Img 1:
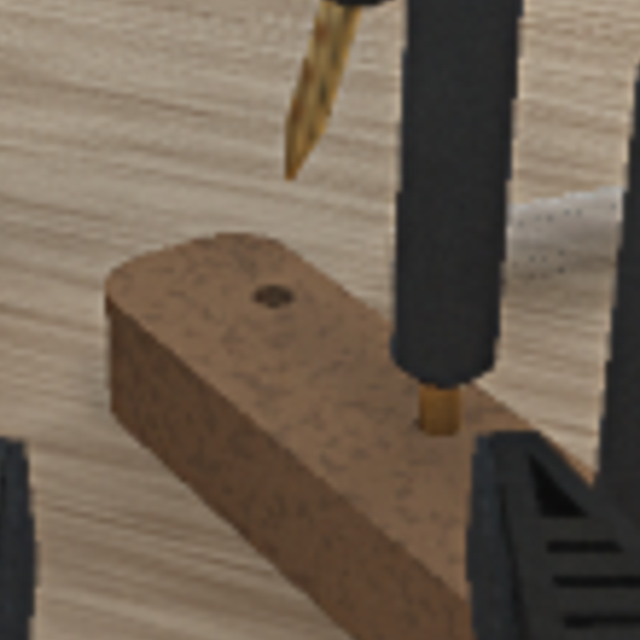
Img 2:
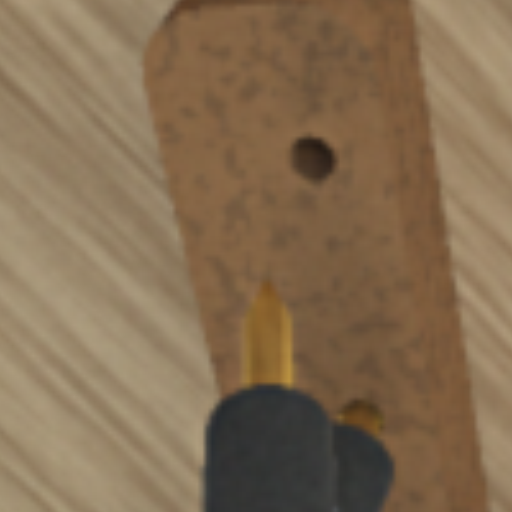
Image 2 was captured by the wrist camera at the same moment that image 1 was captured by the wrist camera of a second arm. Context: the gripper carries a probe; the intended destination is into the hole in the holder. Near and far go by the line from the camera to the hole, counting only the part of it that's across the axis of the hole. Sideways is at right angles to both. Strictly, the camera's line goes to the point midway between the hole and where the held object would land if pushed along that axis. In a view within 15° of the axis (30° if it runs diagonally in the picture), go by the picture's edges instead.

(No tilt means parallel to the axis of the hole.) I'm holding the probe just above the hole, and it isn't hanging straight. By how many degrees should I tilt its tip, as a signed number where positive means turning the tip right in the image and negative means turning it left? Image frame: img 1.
15.0°
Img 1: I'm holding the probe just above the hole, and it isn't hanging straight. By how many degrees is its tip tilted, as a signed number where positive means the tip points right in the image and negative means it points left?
-15.0°
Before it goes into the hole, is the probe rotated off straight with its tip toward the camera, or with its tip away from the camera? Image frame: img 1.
It's rotated with its tip toward the camera.
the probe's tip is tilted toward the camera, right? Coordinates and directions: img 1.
yes
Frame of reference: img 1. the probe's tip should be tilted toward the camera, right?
no
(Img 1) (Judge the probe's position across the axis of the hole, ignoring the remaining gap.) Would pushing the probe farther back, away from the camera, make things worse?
No
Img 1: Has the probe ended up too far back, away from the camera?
No
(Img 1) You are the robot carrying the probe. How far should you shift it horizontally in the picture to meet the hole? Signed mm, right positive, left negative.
-1.6 mm
